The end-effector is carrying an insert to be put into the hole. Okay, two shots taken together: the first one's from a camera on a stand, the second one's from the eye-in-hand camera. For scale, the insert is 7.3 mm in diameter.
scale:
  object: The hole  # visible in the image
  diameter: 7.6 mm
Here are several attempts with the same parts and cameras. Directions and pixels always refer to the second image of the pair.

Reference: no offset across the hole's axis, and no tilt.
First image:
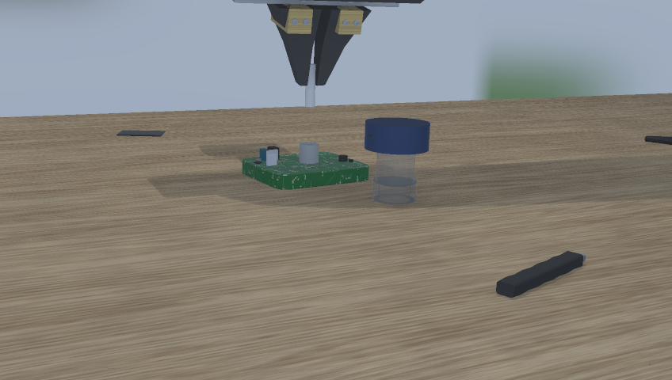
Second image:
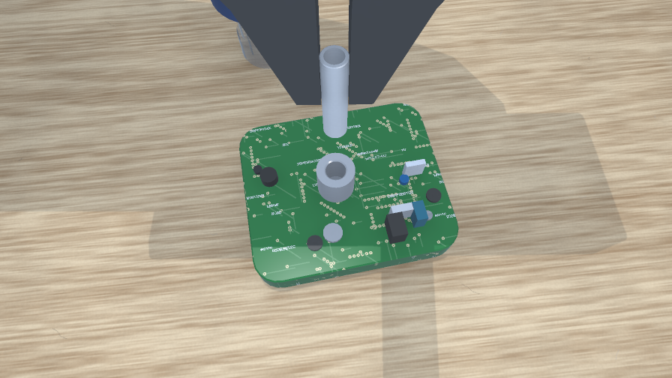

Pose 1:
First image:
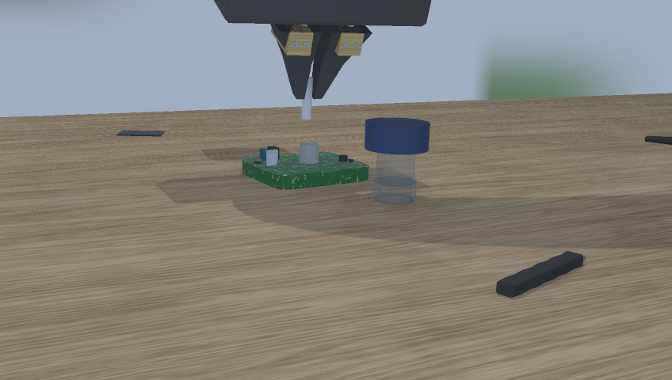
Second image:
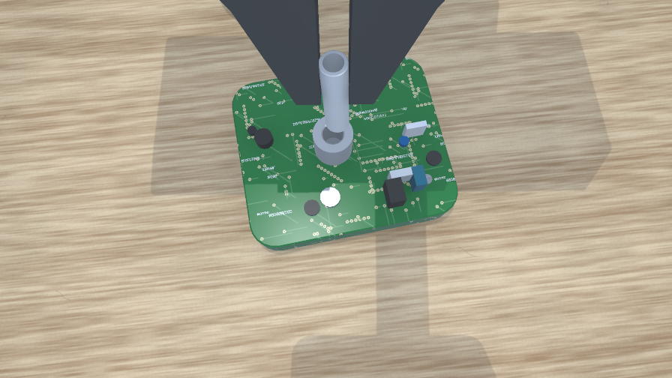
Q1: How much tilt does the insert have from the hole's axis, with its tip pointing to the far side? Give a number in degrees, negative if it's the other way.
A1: -1.6
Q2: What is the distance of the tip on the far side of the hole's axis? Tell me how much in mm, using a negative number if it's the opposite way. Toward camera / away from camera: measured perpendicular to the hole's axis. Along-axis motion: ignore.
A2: -3.9
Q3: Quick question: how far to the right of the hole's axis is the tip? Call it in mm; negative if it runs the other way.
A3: 1.5
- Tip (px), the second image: (337, 121)
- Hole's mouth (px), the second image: (332, 133)
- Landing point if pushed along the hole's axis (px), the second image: (337, 143)
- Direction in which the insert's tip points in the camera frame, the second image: [0.03, 0.29, 0.96]
